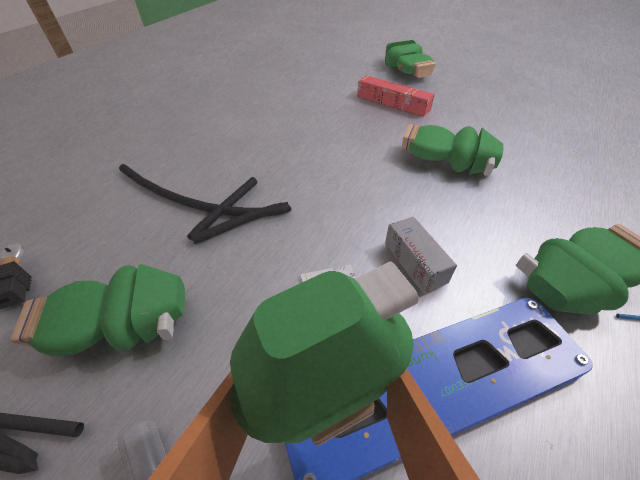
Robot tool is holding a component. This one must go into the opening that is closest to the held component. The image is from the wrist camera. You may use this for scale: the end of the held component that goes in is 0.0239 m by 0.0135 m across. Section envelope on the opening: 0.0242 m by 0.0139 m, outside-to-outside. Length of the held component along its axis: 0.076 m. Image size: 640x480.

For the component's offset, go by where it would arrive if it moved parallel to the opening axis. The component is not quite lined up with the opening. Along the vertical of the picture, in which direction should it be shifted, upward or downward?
Upward

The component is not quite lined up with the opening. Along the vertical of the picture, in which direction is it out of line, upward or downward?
Downward

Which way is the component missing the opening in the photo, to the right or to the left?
It's missing it to the left.

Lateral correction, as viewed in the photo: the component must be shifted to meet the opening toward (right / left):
Right

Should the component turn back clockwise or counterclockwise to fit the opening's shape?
clockwise

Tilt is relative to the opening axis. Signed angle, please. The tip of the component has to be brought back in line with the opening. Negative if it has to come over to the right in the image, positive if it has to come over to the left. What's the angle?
6°

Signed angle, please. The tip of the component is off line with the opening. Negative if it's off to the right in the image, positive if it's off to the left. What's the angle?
-6°
